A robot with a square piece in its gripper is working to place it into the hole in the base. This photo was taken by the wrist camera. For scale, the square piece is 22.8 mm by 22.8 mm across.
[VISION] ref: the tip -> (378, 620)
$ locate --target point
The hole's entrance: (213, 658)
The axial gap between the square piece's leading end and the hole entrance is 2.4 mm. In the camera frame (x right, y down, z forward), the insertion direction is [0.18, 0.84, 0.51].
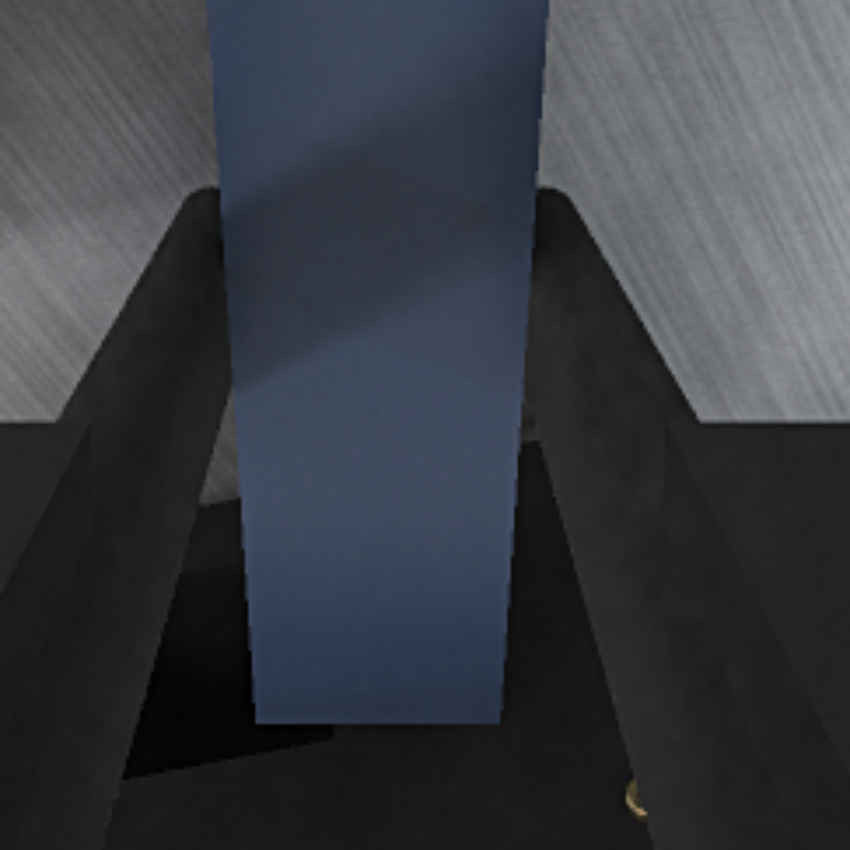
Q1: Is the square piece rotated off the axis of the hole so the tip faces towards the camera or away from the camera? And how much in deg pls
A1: away, 4°

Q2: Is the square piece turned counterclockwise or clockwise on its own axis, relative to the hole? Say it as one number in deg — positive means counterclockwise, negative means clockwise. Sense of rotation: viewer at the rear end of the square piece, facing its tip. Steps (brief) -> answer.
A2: Across its tip, its midline runs from (263, 620) to (492, 620)
Matched to the hole, that would run from (263, 628) to (491, 611)
So it's rolled about 5° clockwise
Answer: -5

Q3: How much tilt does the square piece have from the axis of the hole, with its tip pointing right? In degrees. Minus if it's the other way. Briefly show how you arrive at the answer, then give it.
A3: Tip at (378, 620)
50 mm back along its center line: (378, 228)
If it were straight, that would be at (270, 229)
The difference has a component of 99.6 px right
At about 12.06 px/mm, that's 99.6 / 12.06 = 8.3 mm
Its rear end leans asin(8.3 / 50) = 10° that way, so its tip points left
Answer: -10

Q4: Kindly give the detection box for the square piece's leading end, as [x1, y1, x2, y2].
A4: [255, 528, 500, 723]

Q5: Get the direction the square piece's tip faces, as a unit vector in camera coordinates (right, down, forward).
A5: [0.00, 0.84, 0.54]

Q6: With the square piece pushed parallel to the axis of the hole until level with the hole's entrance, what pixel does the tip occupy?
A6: (382, 635)

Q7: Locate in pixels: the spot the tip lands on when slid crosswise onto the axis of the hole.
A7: (208, 643)
